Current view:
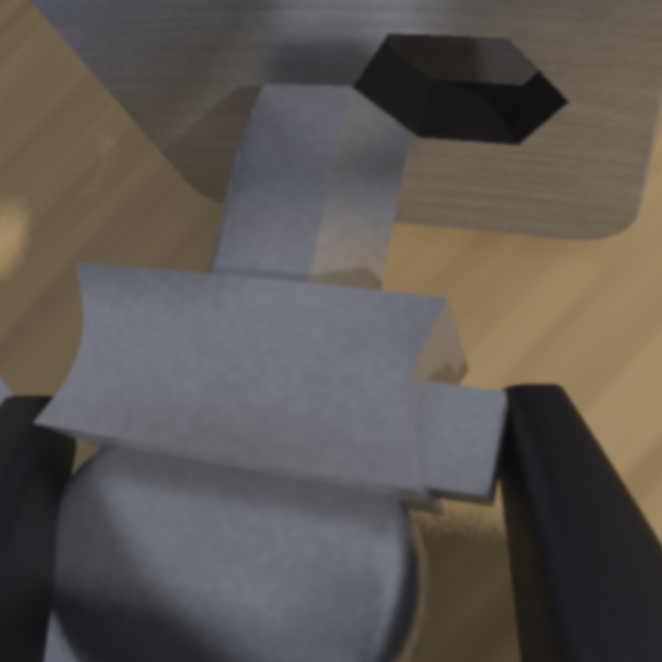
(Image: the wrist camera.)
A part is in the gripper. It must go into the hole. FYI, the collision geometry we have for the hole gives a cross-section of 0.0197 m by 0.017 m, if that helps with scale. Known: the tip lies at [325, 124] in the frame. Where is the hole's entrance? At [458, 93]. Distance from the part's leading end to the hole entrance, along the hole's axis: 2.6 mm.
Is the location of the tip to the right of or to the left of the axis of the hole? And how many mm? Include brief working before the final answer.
Tip at [325, 124], hole at [458, 93]
Gap along the axis ≈ 2.6 mm
Pushed straight in, it lands at [330, 102]
Its miss has a component of 123.7 px left
Scale that way ≈ 10.53 px/mm
Offset = 123.7 / 10.53 = 11.7 mm
Final answer: Left, 11.7 mm
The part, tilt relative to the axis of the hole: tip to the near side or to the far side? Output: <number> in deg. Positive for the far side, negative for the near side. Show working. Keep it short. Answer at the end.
If it were straight, the part would be seen about 61° from end-on
It's seen about 61° from end-on
Its rear end leans 61 - 61 = 0°
Final answer: 0
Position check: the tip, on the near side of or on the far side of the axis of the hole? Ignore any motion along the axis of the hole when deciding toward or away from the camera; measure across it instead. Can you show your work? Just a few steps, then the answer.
Tip at [325, 124], hole at [458, 93]
Gap along the axis ≈ 2.6 mm
Pushed straight in, it lands at [330, 102]
Its miss has a component of 33.8 px to the far side
Scale that way ≈ 5.44 px/mm
Offset = 33.8 / 5.44 = 6.2 mm
Final answer: Far side
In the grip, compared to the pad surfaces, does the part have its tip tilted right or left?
Right
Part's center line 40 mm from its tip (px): [237, 537]
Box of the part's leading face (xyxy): [251, 84, 403, 160]
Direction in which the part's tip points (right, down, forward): [0.18, -0.96, 0.20]
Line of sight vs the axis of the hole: 57 deg
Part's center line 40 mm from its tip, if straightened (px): [237, 537]
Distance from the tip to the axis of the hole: 13.3 mm
